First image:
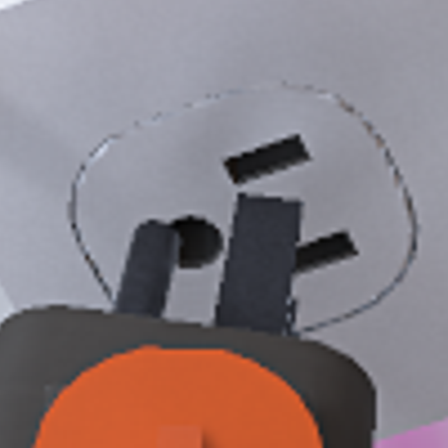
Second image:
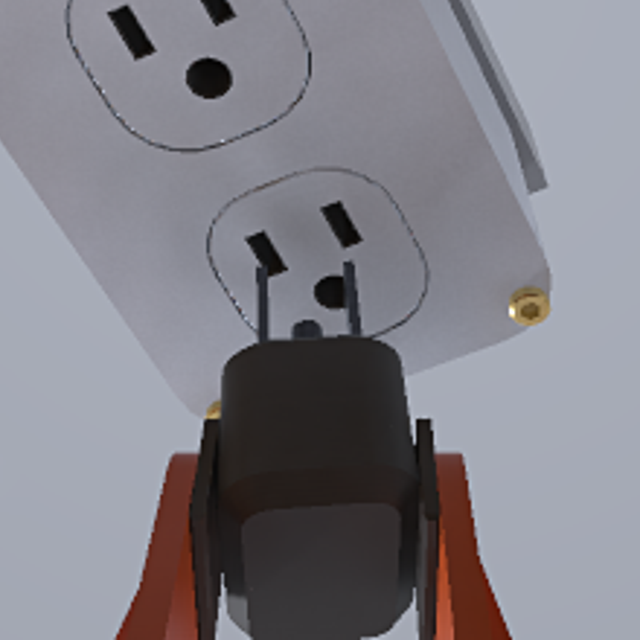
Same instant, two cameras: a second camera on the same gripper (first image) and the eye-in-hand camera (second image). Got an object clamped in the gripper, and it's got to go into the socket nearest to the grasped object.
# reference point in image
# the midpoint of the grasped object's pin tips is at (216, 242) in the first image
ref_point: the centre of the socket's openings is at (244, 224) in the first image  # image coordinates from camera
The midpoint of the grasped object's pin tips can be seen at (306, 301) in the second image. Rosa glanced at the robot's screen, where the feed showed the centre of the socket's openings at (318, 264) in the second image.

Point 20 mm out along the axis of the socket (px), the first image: (245, 376)
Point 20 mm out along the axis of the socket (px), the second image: (314, 361)
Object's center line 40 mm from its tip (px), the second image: (321, 573)
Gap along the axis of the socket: 4.9 mm
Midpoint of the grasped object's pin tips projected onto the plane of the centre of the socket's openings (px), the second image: (307, 279)
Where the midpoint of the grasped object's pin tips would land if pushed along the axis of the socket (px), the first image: (217, 209)
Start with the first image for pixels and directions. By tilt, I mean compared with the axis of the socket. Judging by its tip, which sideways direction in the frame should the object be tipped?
Left
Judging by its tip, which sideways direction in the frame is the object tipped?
Right
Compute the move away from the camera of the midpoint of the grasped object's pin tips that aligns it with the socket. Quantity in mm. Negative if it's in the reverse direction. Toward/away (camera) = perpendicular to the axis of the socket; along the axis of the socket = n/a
1.9
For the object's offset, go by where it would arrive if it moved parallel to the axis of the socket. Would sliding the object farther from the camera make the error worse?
No
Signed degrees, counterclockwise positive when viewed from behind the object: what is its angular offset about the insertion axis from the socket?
-25
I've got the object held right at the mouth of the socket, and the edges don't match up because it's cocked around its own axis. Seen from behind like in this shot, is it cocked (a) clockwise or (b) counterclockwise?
a
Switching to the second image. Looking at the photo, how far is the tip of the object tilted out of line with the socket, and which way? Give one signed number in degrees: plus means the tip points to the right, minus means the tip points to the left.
-5°
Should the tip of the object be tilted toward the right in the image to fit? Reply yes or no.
yes
